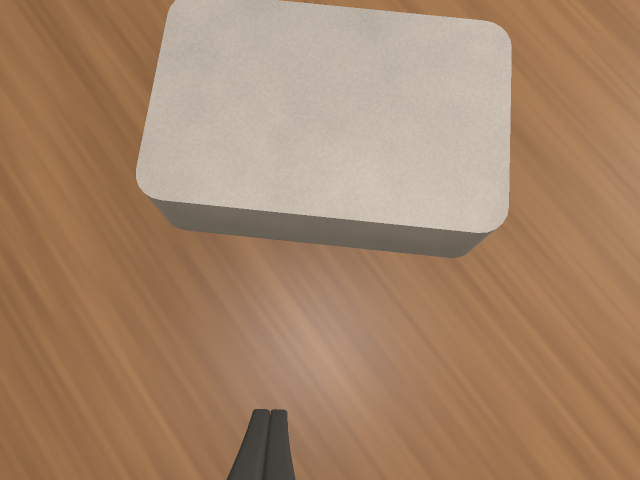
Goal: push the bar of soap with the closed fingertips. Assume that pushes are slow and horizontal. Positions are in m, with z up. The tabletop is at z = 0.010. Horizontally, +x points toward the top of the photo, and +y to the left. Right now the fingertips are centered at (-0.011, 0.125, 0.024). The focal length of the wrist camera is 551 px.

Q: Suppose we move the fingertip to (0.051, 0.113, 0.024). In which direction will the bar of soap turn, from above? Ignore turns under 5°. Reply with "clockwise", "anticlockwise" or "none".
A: none

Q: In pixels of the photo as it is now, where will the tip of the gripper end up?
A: (322, 176)

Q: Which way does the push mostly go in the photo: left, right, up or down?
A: up

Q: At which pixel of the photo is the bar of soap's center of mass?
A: (329, 129)

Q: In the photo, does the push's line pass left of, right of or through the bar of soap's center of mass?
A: Through it

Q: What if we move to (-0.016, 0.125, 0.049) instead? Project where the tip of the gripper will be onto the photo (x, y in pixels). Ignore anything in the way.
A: (260, 449)
